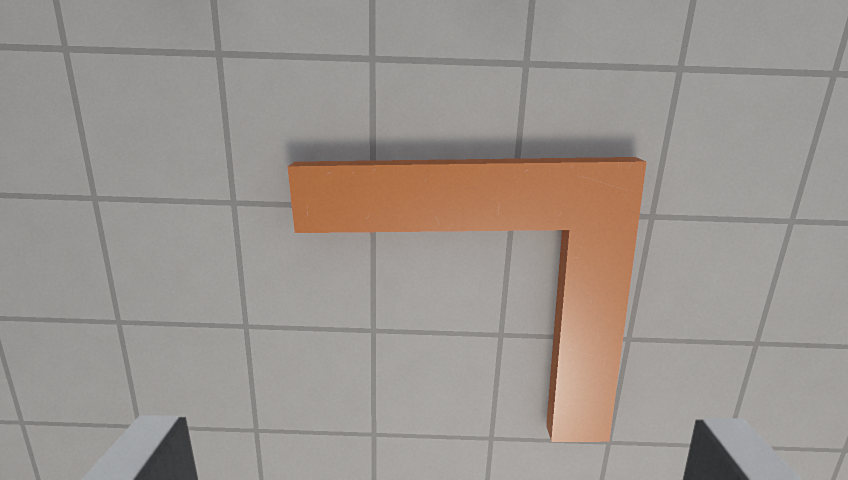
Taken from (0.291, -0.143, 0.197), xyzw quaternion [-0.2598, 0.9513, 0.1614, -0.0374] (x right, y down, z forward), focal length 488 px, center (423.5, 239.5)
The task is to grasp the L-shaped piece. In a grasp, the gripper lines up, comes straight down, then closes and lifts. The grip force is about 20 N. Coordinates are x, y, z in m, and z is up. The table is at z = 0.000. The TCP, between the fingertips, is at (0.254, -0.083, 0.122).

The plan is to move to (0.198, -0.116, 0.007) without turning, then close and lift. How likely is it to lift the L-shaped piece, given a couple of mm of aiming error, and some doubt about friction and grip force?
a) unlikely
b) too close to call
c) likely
c
